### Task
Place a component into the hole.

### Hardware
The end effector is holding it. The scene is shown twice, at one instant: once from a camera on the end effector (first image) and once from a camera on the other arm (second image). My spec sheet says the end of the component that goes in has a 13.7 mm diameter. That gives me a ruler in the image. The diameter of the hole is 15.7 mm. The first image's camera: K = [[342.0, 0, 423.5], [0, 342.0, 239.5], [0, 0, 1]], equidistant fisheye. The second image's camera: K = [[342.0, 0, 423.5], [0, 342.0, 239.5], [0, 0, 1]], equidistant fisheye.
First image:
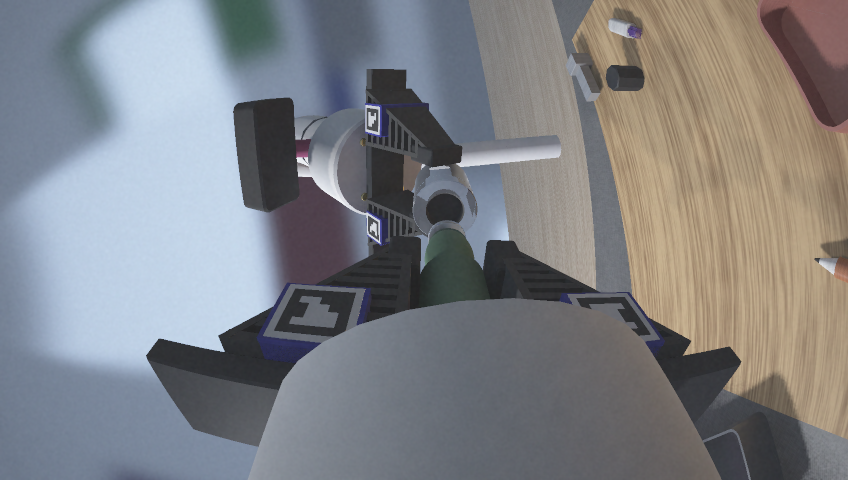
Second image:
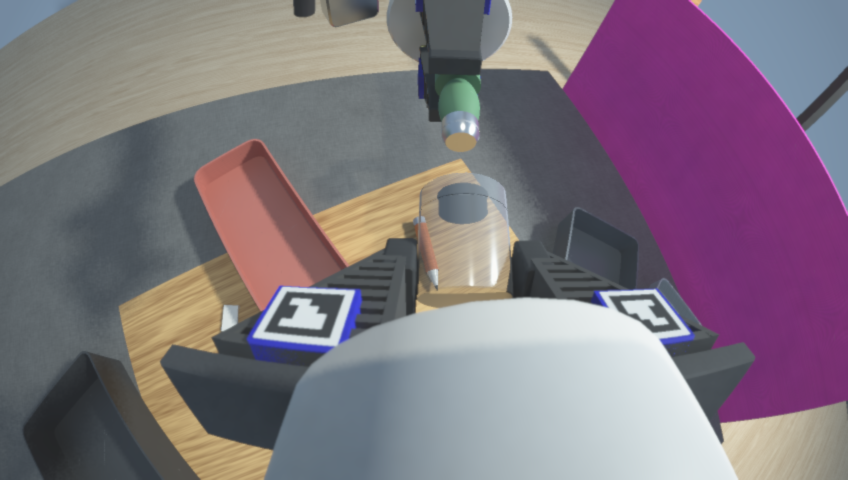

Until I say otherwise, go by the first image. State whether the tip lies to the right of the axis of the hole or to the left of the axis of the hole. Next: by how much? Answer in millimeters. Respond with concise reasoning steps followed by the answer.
Tip at (446, 234), hole at (445, 211)
Gap along the axis ≈ 22.2 mm
Pushed straight in, it lands at (443, 211)
Its miss has a component of 1.6 px to the left
Scale that way ≈ 2.33 px/mm
Offset = 1.6 / 2.33 = 0.7 mm
=> Left, 0.7 mm
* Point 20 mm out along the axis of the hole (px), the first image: (447, 231)
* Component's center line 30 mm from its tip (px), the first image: (451, 279)
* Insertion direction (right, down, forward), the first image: [0.00, -0.46, 0.89]
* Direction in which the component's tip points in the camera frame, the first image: [0.00, -0.46, 0.89]
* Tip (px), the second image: (460, 142)
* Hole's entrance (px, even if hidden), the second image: (462, 196)
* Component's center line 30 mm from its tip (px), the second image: (458, 87)
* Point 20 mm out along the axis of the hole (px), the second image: (460, 148)
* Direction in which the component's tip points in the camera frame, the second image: [-0.03, 0.92, -0.40]
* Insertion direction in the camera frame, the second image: [-0.03, 0.92, -0.40]
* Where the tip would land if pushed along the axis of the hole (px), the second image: (462, 195)
